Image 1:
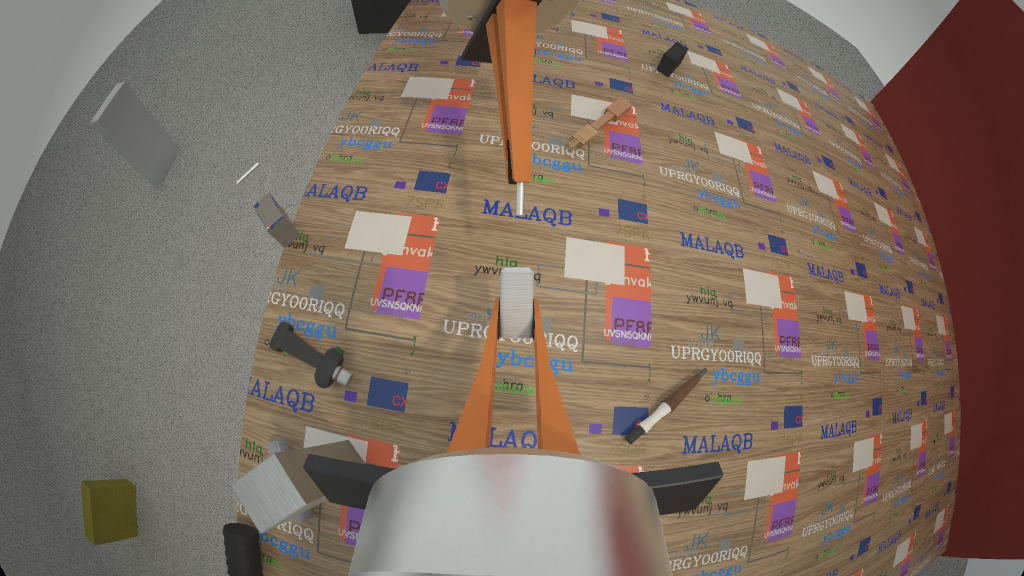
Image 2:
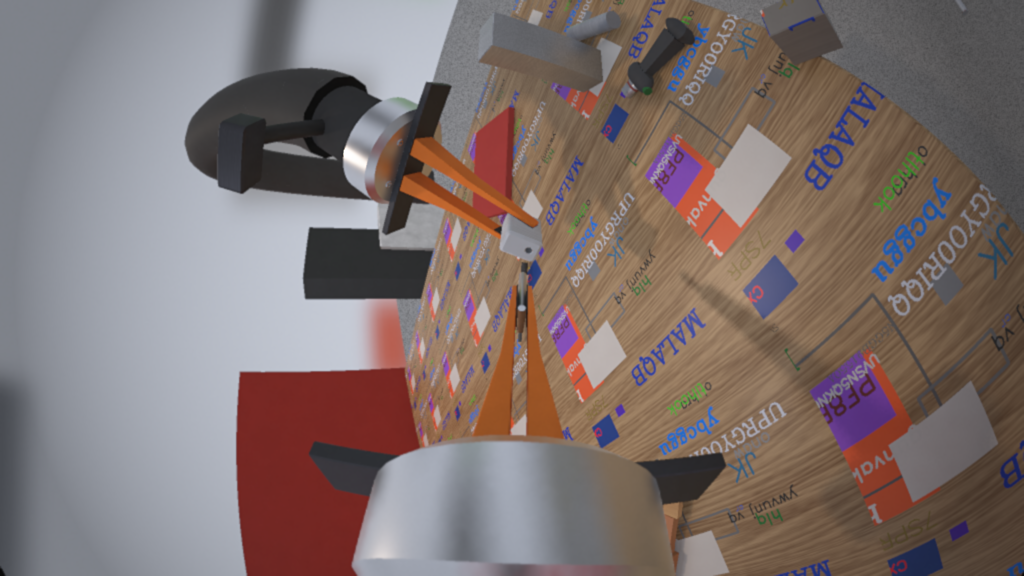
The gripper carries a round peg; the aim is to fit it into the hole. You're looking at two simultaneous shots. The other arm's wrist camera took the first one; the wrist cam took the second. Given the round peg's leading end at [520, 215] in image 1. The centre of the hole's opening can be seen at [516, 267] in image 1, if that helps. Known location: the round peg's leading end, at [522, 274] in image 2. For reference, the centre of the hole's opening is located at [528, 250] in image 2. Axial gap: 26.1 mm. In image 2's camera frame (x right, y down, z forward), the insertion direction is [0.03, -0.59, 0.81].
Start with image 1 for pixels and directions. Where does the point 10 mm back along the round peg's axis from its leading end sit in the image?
[520, 196]
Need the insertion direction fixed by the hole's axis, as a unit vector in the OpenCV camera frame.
[-0.02, 1.00, 0.07]
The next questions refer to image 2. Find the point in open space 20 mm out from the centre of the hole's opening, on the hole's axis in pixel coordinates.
[528, 268]
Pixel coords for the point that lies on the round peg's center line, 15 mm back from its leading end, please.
[522, 291]
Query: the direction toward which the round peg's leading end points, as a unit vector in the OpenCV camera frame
[0.04, -0.59, 0.81]
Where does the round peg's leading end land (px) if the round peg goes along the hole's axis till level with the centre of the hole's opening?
[523, 250]
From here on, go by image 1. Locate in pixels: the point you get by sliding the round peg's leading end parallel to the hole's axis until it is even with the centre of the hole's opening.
[519, 267]
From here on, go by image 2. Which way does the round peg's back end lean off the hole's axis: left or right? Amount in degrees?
0°
